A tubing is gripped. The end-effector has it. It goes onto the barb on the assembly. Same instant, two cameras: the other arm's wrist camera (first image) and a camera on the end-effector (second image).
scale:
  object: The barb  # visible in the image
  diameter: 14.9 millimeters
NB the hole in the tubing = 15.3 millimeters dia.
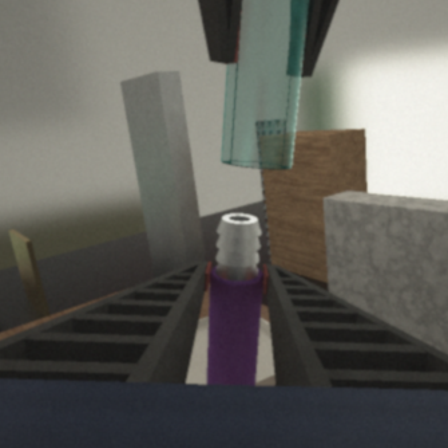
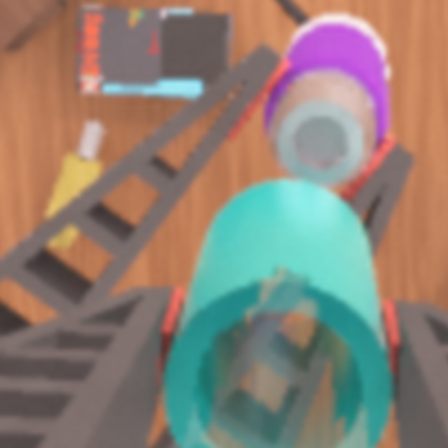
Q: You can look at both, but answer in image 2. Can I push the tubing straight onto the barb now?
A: Not yet. Tilt the tubing's rear end 3° left, pivoting on its leading end. Shift the tubing 3.6 mm right and 11.2 mm up in the image. Then guide it straight on.

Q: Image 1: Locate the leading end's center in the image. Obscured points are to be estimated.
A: [256, 164]

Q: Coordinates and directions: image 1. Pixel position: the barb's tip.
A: [239, 218]

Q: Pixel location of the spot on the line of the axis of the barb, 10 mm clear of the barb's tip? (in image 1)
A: [241, 188]

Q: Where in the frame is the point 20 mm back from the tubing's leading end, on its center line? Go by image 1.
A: [262, 93]

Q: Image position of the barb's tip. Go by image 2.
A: [320, 142]

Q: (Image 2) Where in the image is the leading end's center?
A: [286, 262]

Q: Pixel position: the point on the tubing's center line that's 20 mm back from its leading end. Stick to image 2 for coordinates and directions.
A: [283, 307]

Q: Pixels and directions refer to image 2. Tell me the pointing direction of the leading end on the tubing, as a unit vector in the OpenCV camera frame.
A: [-0.03, -0.19, 0.98]

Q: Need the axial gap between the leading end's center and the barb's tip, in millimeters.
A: 19.6

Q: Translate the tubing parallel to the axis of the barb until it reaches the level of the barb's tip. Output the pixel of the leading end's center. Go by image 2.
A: [295, 223]

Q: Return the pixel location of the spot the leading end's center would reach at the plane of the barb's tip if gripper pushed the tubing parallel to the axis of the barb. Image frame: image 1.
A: [252, 229]

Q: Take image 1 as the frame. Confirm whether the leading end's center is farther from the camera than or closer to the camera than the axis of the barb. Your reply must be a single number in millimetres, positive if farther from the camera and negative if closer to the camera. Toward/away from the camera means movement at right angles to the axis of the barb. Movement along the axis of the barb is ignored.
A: -11.0
